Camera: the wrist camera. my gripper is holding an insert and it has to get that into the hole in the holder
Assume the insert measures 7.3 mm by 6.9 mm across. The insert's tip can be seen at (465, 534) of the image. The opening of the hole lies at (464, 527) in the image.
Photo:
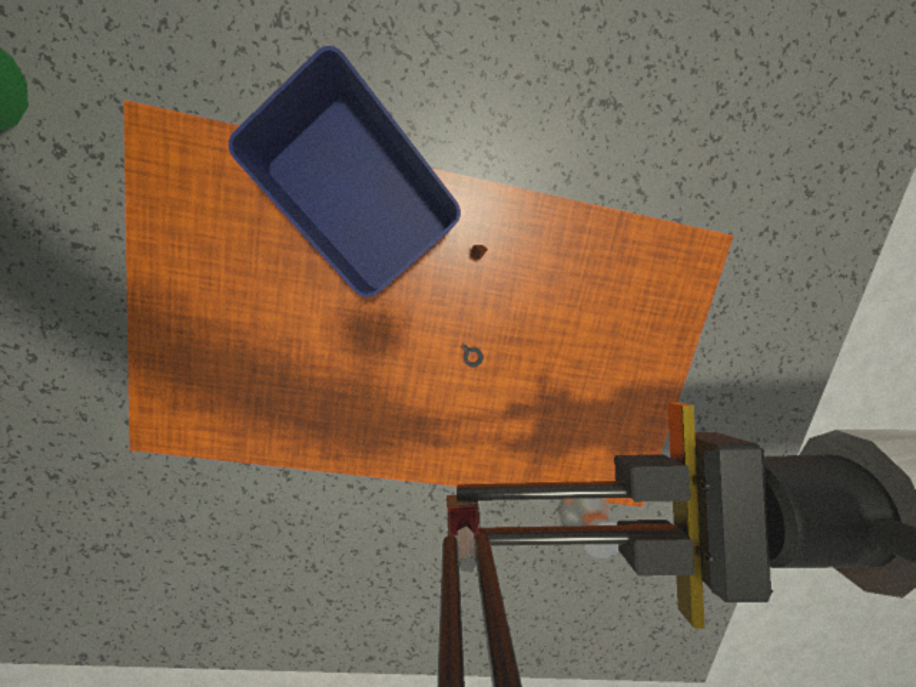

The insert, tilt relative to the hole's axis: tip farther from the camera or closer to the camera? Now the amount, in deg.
1 deg closer

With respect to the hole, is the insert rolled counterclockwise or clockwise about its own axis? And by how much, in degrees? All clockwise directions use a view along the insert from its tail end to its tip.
25 deg counterclockwise

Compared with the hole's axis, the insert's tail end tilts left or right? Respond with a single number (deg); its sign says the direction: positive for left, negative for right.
1
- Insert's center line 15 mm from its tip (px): (466, 551)
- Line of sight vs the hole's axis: 23 deg
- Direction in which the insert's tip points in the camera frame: [-0.02, 0.01, 1.00]
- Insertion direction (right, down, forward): [-0.04, 0.03, 1.00]
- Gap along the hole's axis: 7.9 mm
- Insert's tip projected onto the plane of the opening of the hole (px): (464, 527)
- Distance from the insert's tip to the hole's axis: 0.2 mm
